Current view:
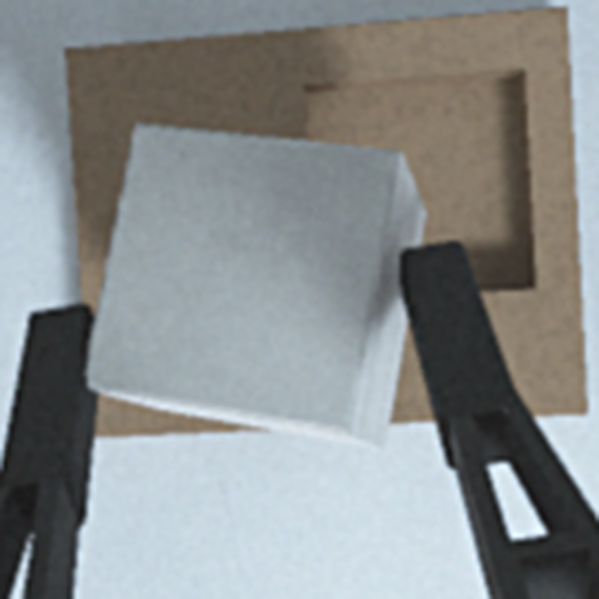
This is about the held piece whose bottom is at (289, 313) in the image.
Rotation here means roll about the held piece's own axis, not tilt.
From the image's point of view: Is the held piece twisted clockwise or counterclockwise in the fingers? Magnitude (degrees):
Clockwise, 19.8°
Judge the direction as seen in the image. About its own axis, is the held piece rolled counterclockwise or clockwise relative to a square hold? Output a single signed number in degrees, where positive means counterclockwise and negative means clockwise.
-19.8
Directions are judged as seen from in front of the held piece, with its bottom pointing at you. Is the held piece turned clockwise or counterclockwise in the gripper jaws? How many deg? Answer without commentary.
Counterclockwise, 19.8°
